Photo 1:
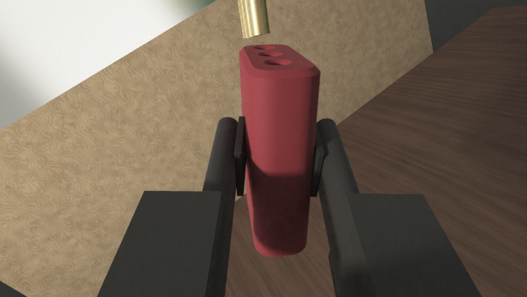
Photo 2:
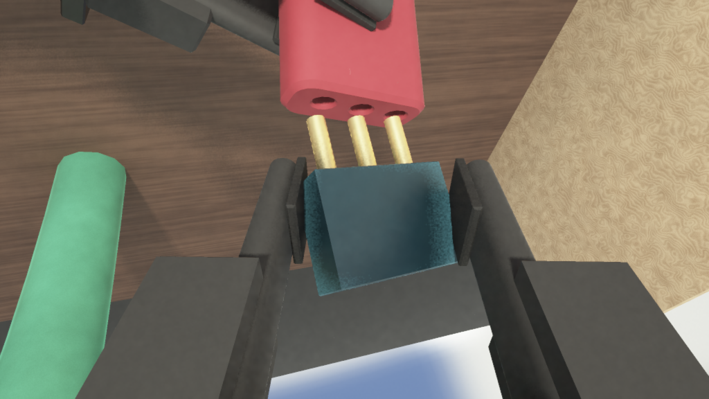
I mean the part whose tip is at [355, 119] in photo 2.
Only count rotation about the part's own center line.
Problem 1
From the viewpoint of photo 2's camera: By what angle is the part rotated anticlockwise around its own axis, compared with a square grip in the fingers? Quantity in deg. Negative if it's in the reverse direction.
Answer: -28
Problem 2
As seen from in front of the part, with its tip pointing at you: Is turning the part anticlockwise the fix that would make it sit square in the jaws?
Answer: No
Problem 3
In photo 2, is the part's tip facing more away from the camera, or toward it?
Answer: Away
